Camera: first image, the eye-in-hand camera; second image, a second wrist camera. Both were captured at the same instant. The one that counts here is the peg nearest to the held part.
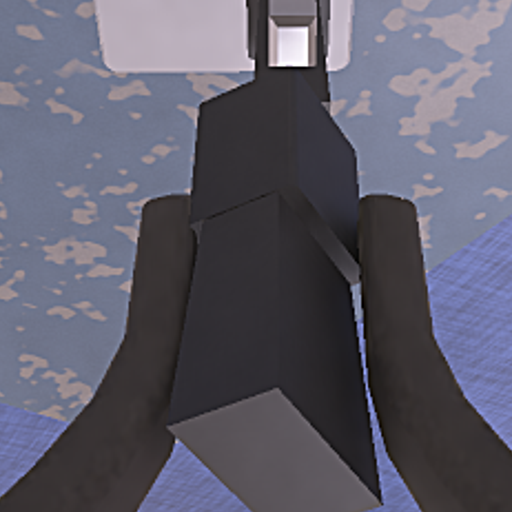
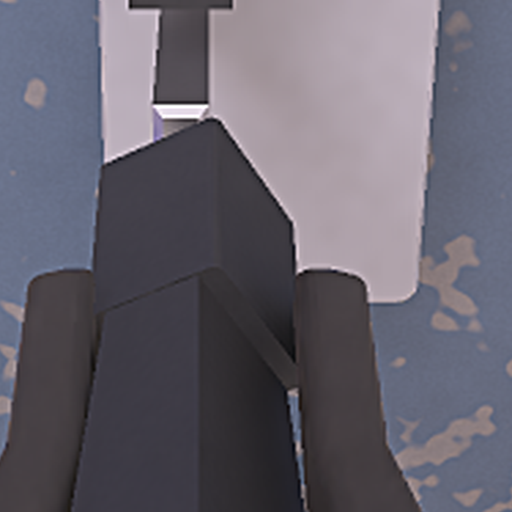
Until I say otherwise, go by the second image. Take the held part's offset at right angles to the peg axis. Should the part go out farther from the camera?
Yes
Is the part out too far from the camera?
No
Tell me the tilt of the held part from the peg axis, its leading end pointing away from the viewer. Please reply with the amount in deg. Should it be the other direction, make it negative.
-9
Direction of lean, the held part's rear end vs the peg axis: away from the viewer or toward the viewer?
Away
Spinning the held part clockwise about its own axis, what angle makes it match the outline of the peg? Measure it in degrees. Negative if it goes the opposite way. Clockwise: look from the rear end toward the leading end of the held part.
29
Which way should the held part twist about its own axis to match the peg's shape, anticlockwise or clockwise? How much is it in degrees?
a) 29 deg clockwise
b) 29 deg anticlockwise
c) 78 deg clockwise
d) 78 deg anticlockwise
a
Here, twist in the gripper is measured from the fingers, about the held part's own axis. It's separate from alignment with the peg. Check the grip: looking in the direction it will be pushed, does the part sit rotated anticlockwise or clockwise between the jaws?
It sits rotated anticlockwise between the jaws.
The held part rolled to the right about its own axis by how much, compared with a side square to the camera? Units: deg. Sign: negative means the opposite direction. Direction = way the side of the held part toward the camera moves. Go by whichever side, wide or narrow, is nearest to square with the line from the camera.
-29
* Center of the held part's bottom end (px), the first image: [278, 128]
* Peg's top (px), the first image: [292, 47]
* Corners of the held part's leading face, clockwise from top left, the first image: [195, 103], [292, 60], [358, 153], [265, 191]
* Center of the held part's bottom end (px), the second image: [198, 196]
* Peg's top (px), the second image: [180, 148]
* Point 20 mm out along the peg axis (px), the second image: [176, 266]
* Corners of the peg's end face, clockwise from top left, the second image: [162, 118], [198, 118], [198, 177], [162, 177]
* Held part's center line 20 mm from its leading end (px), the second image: [198, 363]
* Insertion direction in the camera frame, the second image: [0.01, -0.40, 0.92]
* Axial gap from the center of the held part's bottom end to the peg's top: 11.3 mm
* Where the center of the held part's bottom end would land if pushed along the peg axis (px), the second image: [199, 134]
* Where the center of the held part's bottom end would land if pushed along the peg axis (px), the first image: [277, 56]
